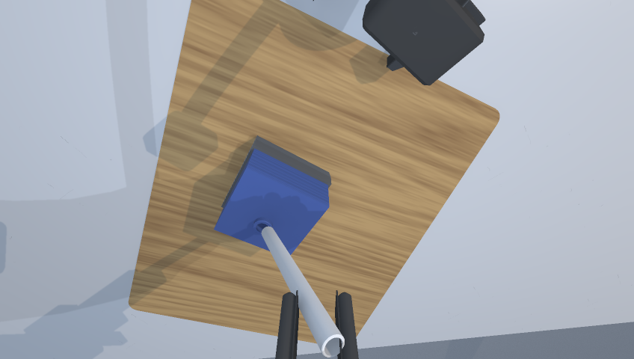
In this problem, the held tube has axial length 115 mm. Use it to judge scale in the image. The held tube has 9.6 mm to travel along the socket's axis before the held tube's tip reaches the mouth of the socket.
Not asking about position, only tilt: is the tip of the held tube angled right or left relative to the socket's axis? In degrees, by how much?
left, 16.2 deg
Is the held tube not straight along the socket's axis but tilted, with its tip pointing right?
no
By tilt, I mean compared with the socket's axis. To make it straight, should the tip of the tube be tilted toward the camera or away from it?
The tip should be tilted 26.4° toward the camera.
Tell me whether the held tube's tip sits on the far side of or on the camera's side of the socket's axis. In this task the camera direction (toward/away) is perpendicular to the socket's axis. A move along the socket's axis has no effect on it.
camera's side
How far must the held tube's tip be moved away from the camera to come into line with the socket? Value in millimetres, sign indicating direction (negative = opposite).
+6
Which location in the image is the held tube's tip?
(267, 232)
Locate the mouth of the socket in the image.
(262, 228)
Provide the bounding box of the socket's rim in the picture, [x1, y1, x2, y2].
[255, 223, 268, 232]
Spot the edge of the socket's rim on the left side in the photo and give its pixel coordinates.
(255, 226)
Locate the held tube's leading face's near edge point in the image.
(268, 226)
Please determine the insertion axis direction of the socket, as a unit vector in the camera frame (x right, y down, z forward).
[0.00, -0.55, 0.83]
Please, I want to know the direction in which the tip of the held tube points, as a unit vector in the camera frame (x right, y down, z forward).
[-0.38, -0.20, 0.90]
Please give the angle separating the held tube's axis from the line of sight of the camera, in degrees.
25.4 deg
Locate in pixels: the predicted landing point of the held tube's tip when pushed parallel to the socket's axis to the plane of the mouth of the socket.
(269, 223)
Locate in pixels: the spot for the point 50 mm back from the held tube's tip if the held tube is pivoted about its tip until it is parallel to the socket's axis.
(255, 291)
